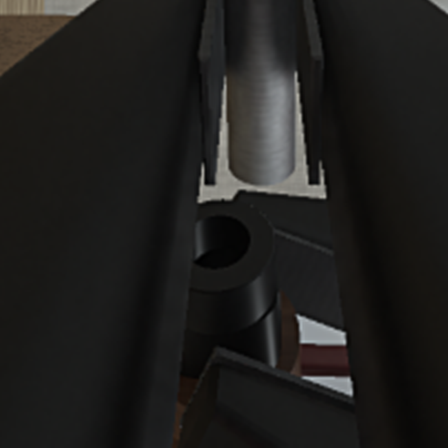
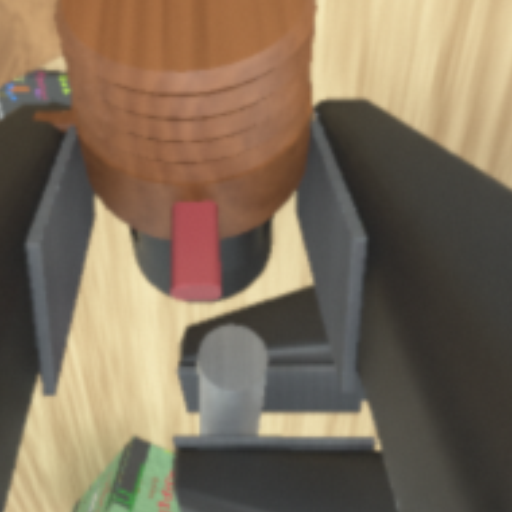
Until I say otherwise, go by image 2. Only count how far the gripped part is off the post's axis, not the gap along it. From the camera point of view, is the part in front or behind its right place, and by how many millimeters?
Behind, 7.3 mm
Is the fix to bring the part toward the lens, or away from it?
Toward the lens, 7.3 mm.
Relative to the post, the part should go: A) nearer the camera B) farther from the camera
A
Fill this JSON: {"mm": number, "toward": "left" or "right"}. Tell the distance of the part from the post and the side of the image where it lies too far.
{"mm": 4.5, "toward": "left"}
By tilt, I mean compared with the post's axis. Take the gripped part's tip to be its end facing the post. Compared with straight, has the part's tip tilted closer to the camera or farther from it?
Farther from the camera.
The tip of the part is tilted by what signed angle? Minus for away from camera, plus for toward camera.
-2°
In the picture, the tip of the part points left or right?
right
